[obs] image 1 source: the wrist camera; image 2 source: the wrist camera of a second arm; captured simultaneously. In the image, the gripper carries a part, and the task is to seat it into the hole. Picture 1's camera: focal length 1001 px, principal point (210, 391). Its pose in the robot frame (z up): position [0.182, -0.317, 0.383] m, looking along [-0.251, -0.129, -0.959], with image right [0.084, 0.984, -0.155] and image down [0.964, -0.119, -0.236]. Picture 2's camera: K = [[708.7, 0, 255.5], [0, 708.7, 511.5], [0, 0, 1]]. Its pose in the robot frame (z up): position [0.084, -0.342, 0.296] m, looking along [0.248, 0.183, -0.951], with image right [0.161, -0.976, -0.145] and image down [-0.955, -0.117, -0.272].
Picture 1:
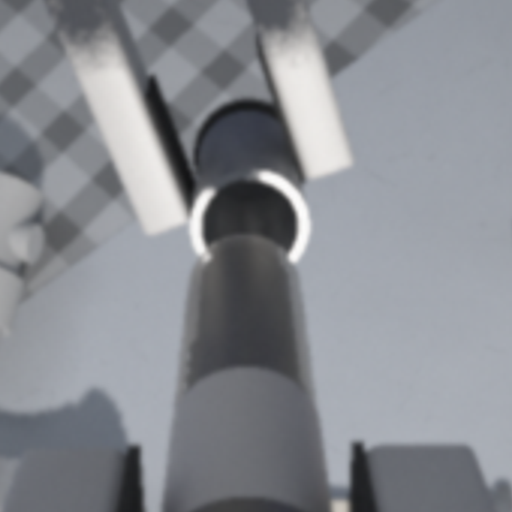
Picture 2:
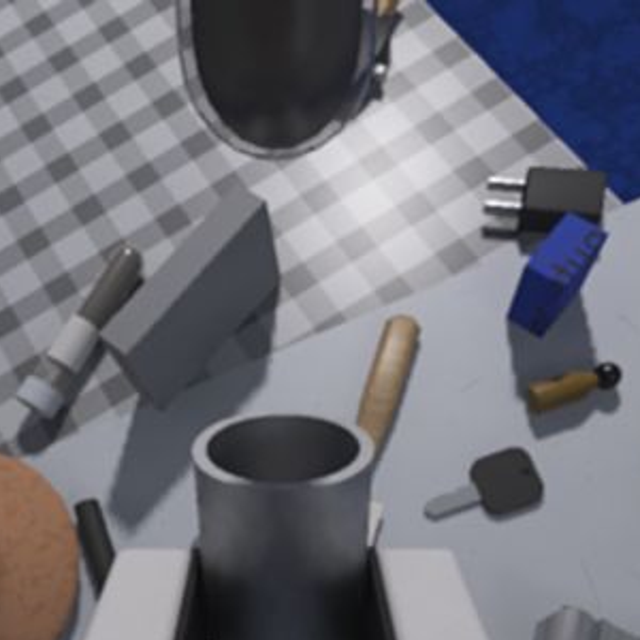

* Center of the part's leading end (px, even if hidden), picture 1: (244, 271)
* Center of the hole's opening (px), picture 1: (249, 227)
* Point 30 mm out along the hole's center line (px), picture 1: (251, 295)
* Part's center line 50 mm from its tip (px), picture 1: (246, 453)
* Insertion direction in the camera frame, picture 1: [0.02, -0.48, 0.88]
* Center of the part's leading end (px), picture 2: (277, 158)
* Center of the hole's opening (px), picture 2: (282, 445)
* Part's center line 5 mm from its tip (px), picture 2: (277, 91)
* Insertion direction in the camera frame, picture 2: [0.03, 0.85, 0.52]
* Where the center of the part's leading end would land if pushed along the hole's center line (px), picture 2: (281, 461)
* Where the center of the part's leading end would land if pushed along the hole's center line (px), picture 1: (243, 207)
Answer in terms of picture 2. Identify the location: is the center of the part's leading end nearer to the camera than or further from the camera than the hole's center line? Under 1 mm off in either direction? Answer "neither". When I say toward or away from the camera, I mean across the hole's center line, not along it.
Nearer
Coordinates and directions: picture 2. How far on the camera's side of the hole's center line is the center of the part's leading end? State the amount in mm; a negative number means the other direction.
3.9
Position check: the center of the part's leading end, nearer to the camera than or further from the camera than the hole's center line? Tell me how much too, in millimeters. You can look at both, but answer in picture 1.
Nearer, 3.8 mm
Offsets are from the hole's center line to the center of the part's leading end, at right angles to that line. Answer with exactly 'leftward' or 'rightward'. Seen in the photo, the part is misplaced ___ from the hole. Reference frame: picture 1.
leftward
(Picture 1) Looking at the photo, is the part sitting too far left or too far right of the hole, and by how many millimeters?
Too far left, 1.1 mm
